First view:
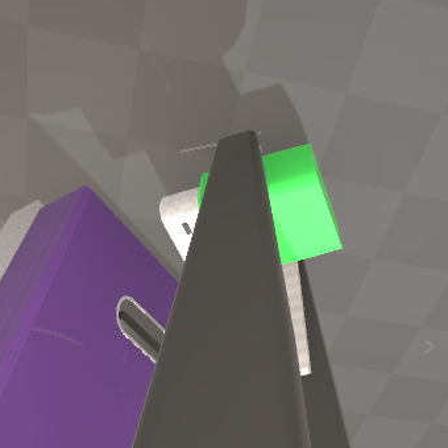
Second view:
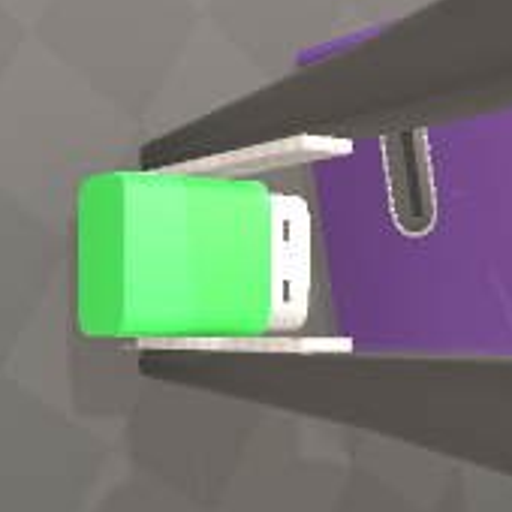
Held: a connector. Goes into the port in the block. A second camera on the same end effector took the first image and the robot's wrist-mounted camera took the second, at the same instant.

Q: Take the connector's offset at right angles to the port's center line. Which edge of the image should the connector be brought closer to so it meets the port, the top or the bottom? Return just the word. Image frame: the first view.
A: bottom
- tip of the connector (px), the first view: (178, 236)
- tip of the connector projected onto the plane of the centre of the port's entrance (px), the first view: (126, 260)
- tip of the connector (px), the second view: (293, 262)
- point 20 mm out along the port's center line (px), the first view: (230, 301)
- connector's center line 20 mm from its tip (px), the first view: (268, 211)
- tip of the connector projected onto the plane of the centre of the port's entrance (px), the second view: (361, 247)
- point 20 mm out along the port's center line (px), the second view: (299, 182)
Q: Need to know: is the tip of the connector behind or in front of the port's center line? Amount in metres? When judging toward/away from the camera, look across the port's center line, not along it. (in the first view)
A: 0.0015 m behind
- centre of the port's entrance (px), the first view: (148, 335)
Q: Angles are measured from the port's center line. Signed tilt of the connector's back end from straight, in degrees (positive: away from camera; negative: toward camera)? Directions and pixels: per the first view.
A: +8°
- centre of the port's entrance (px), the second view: (406, 163)
